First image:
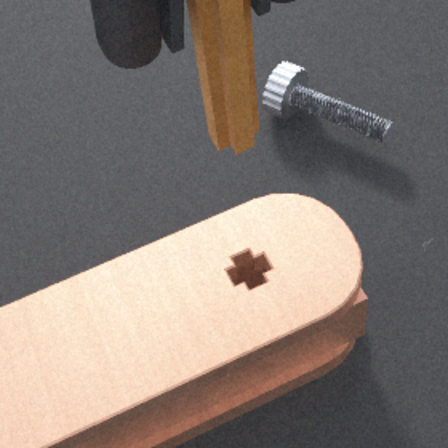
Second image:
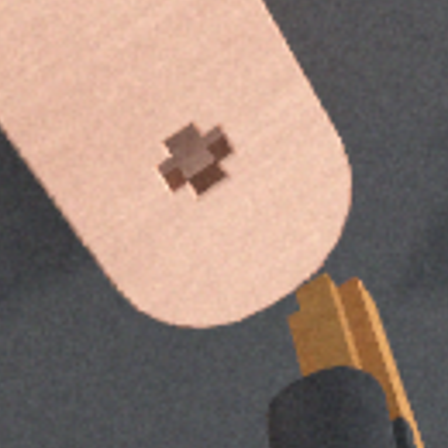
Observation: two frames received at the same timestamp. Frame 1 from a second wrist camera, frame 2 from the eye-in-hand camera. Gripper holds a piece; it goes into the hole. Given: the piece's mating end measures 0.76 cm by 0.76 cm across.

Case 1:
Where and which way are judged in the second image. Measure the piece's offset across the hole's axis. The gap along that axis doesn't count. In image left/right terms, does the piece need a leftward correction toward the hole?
Yes

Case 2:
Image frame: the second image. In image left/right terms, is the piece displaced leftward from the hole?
No

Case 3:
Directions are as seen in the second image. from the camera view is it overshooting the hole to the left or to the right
to the right

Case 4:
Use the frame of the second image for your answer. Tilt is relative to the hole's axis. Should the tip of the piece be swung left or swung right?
It should be swung left.
